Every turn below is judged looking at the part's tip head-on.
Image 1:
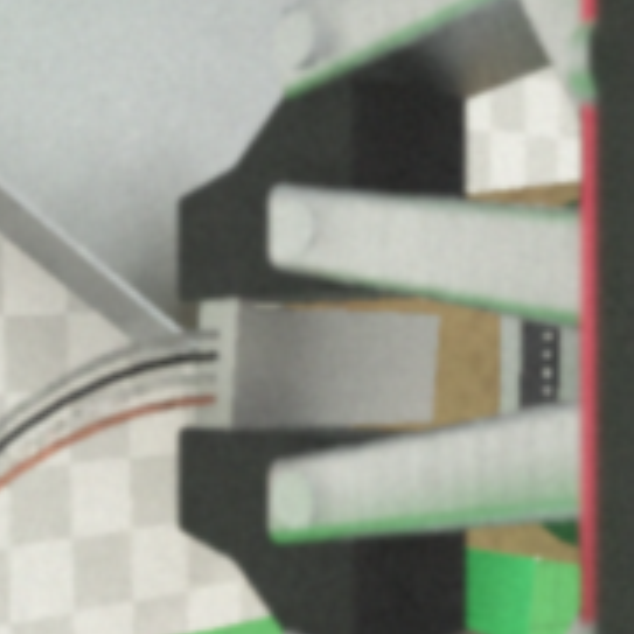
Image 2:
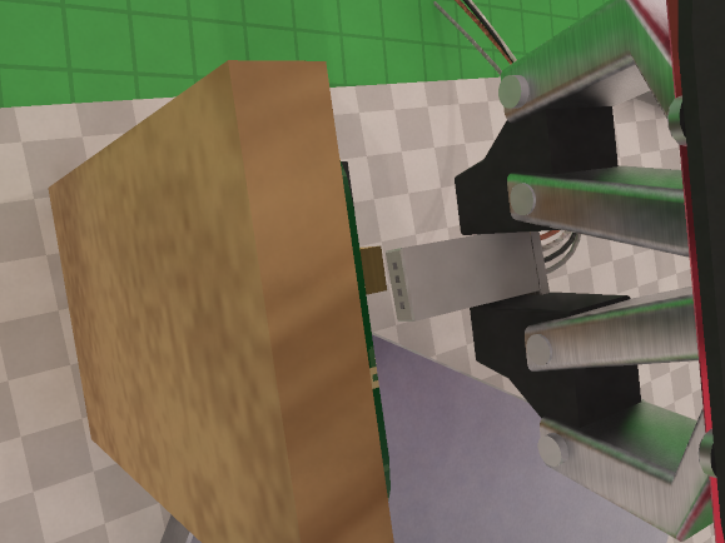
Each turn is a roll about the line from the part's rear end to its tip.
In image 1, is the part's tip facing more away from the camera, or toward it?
Away

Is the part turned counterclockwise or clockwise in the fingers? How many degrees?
Counterclockwise, 5°

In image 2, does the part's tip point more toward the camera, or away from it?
Toward
